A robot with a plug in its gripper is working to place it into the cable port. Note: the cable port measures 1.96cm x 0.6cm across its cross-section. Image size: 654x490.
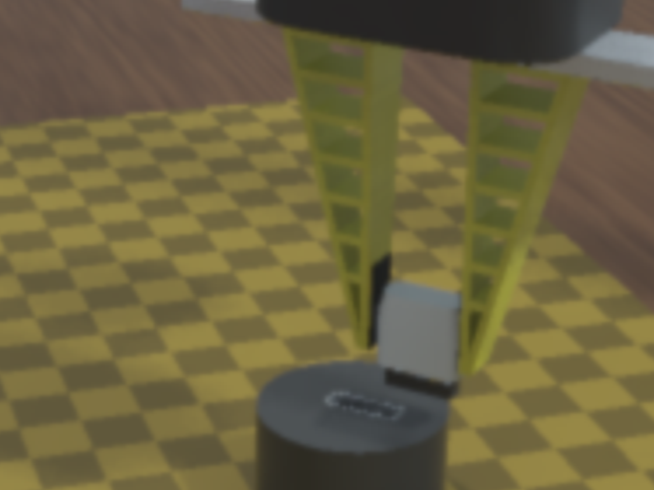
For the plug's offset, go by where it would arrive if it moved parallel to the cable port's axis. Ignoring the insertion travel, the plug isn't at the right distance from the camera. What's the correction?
Move it farther from the camera.
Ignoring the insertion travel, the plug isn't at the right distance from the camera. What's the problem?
It's too close to the camera.
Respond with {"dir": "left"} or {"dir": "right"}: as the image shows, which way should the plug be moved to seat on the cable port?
{"dir": "left"}
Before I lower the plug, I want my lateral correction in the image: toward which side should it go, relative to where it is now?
The left.
